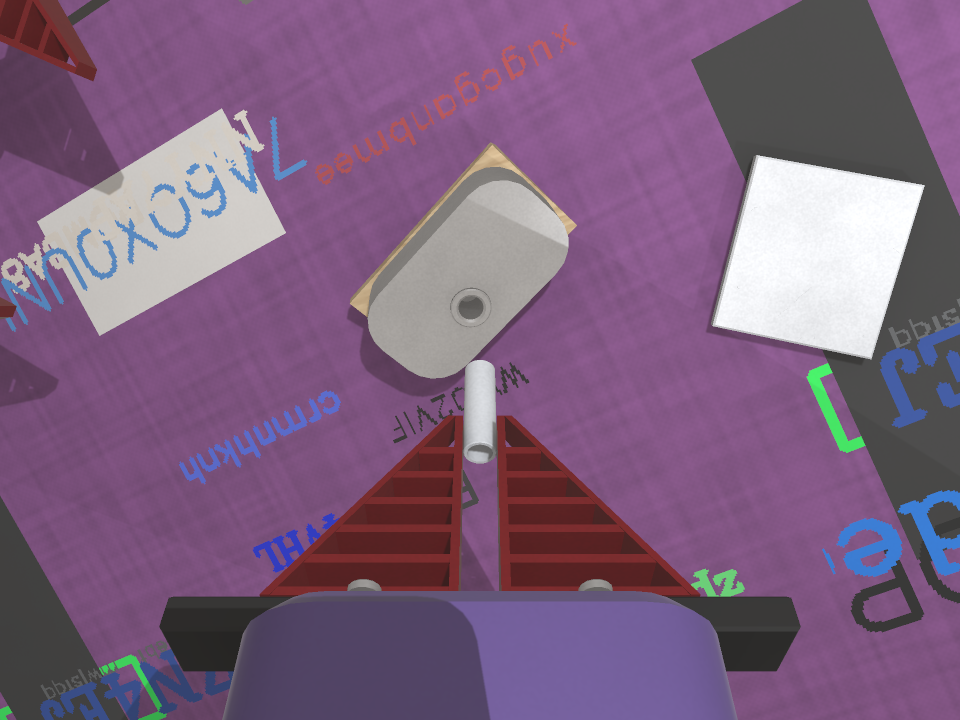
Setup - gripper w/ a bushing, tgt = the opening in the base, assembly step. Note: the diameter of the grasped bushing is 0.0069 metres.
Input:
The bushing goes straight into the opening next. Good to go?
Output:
Not yet. Swing the bushing's rear end 8.4 degrees to the right and 15.5 degrees toward the viewer, pivoting on its tip. Move the bushing 1 mm to the right and 4 mm away from the viewer. Then slide it straight in.
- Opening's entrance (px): (471, 308)
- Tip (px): (480, 371)
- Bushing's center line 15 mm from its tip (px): (480, 419)
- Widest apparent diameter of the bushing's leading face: 30 px
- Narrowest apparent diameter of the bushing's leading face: 22 px
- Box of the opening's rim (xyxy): [458, 297, 483, 320]
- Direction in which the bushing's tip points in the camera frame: [0.00, -0.67, 0.74]
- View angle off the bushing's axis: 43.1 degrees
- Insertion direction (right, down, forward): [-0.10, -0.43, 0.90]
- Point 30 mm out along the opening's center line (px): (481, 353)
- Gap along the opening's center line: 48 mm
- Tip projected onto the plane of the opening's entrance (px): (463, 295)
